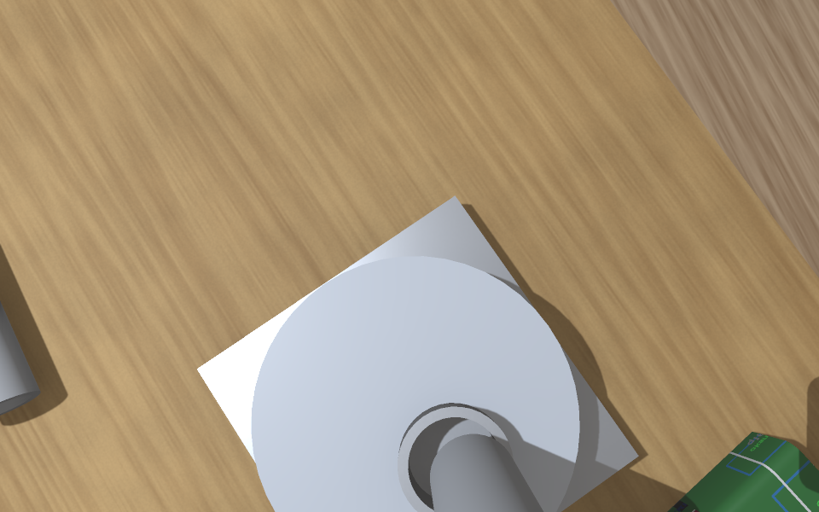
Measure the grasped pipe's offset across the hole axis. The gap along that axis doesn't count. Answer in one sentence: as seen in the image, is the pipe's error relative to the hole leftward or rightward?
Its error is rightward.
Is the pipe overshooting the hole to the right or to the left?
right
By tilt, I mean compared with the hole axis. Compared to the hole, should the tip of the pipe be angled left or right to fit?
Right.
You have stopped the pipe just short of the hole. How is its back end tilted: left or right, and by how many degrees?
Right, 2°
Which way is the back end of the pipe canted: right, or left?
It's canted right.
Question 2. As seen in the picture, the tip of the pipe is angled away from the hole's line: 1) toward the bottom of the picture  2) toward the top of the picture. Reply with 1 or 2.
2
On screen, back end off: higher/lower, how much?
Lower, 7°
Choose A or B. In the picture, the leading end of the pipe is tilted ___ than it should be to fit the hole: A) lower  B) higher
B
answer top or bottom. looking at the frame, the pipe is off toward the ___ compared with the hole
bottom
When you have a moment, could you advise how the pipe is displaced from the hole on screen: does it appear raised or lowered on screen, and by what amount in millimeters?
Lowered, 2 mm
